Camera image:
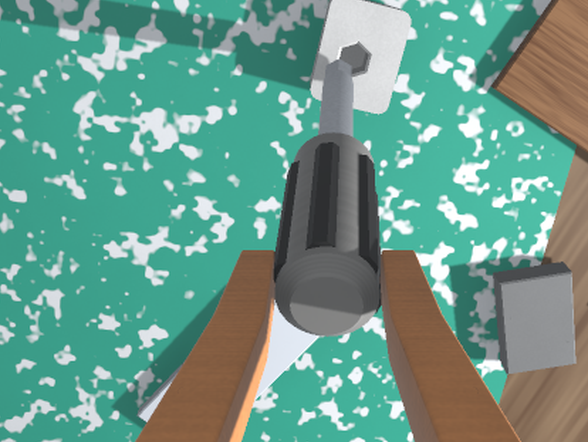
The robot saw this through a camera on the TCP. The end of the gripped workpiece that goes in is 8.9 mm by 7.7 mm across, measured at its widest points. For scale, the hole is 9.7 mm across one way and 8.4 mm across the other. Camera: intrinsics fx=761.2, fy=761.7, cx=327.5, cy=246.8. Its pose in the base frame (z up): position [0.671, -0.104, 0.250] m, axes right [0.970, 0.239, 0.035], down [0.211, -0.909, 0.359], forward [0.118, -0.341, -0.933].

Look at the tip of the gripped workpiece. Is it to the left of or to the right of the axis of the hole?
left
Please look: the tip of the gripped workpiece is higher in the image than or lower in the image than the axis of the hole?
lower
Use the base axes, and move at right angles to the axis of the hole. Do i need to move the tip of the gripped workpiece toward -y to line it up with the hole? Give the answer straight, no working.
no
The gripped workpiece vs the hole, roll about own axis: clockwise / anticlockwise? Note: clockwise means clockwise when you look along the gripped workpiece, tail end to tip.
anticlockwise
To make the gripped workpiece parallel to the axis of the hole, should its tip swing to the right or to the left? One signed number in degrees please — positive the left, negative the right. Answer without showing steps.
4
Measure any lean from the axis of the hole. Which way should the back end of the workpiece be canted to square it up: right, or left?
It should be canted right.
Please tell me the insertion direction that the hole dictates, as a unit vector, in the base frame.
[0.00, 0.00, -1.00]
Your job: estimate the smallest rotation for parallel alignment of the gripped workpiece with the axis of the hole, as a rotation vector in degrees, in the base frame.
[-14, 1, 0]
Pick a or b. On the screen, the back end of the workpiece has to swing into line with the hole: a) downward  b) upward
b
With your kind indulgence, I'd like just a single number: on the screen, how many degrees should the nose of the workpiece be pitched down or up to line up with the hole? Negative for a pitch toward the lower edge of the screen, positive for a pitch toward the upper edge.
-13°
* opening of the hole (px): (353, 59)
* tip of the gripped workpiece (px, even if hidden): (338, 72)
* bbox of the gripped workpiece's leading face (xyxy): [327, 60, 349, 83]
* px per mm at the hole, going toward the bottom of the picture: 3.4
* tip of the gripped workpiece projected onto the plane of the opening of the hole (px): (338, 70)
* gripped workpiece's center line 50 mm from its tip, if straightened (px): (348, 102)
